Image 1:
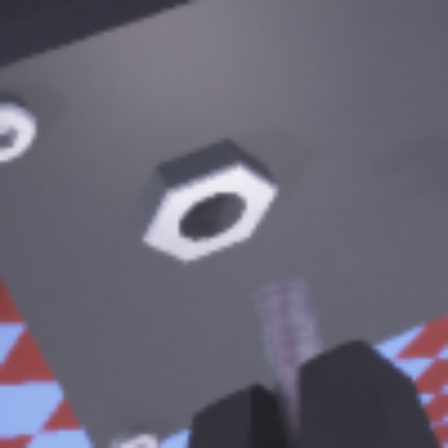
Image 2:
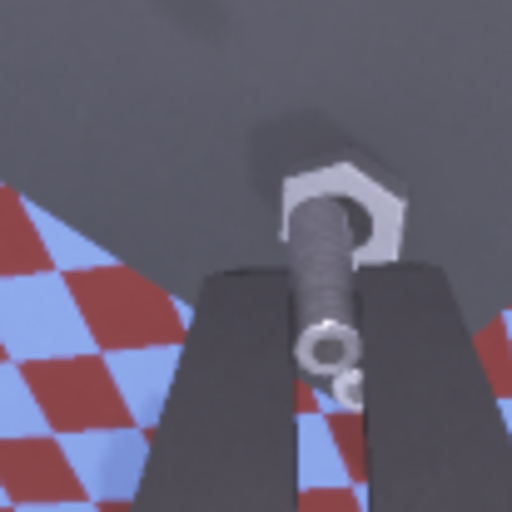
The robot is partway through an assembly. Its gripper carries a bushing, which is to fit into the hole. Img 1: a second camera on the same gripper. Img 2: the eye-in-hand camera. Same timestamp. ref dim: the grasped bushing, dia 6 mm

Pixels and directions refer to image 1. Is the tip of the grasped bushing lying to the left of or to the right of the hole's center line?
right
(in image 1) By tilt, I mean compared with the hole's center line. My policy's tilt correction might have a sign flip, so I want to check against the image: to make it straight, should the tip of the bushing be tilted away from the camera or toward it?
The tip should be tilted away from the camera.
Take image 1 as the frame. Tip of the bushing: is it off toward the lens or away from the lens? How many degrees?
Toward the lens, 7°
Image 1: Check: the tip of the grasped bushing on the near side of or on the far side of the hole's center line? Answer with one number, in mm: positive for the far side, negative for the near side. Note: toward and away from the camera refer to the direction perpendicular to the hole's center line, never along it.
6
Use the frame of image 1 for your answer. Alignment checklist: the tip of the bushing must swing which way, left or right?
left
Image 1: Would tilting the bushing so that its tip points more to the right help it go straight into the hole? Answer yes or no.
no
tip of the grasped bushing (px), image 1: (281, 291)
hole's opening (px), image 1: (212, 216)
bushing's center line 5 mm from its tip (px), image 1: (291, 334)
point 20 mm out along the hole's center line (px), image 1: (293, 369)
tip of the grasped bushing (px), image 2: (318, 221)
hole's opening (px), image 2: (339, 222)
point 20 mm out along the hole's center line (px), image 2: (294, 337)
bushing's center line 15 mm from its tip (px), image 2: (325, 313)
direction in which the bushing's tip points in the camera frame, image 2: [-0.10, -0.55, 0.83]
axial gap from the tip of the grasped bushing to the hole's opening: 9 mm
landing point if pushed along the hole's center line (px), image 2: (337, 176)
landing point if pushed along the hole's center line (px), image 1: (247, 229)
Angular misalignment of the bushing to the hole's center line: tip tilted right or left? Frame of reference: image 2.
left
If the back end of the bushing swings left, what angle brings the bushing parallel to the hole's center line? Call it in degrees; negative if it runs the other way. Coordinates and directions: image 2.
15
